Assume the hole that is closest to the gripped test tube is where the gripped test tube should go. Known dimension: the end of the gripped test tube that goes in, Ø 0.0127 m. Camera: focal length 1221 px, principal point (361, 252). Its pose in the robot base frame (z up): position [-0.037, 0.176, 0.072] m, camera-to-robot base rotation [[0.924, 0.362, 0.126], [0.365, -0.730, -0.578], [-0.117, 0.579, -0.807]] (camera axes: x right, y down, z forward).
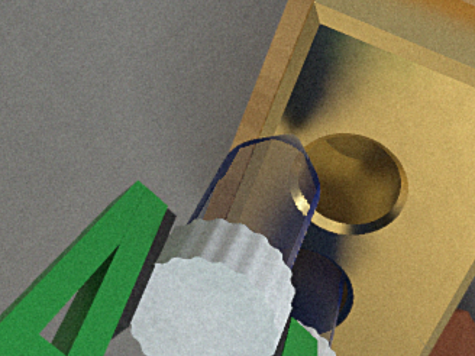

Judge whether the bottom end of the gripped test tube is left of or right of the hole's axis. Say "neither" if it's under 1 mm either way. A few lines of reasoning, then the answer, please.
Tip at (289, 144), hole at (348, 185)
Gap along the axis ≈ 2.8 mm
Pushed straight in, it lands at (292, 133)
Its miss has a component of 67.3 px left
Scale that way ≈ 7.52 px/mm
Offset = 67.3 / 7.52 = 8.9 mm
Answer: Left
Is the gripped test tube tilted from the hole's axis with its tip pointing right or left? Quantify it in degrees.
Right, 4 degrees
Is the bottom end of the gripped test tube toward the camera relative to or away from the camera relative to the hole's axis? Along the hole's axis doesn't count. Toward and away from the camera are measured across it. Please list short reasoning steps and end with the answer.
Tip at (289, 144), hole at (348, 185)
Gap along the axis ≈ 2.8 mm
Pushed straight in, it lands at (292, 133)
Its miss has a component of 34.7 px toward the camera
Scale that way ≈ 6.35 px/mm
Offset = 34.7 / 6.35 = 5.5 mm
Answer: Toward
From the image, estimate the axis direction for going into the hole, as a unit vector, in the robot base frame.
[0.00, 0.00, -1.00]
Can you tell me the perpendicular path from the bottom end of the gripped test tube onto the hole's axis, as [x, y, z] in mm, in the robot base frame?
[9.6, -4.3, 0.0]
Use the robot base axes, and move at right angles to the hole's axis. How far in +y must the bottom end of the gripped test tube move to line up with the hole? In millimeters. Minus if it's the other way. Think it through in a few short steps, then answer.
Move right ≈ 8.9 mm, along [0.99, 0.13, 0.00]
Move away from the camera ≈ 5.5 mm, along [0.13, -0.99, 0.00]
y: 8.9 × 0.13 + 5.5 × -0.99 = -4.3 mm
Answer: -4.3
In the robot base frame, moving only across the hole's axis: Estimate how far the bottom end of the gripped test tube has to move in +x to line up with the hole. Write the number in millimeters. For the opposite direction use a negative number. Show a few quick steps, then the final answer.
Move right ≈ 8.9 mm, along [0.99, 0.13, 0.00]
Move away from the camera ≈ 5.5 mm, along [0.13, -0.99, 0.00]
x: 8.9 × 0.99 + 5.5 × 0.13 = 9.5 mm
Answer: 9.5
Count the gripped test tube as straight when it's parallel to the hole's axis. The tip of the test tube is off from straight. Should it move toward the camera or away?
toward
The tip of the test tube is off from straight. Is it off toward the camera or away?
away
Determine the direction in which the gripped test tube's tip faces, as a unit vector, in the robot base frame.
[0.07, -0.05, -1.00]
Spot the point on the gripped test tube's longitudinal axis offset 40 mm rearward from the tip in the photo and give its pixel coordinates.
(205, 315)
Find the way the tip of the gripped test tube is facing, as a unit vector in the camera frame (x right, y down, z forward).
[0.16, -0.51, 0.84]
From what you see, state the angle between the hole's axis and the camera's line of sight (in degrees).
33 degrees
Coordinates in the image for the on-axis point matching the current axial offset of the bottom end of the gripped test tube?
(345, 196)
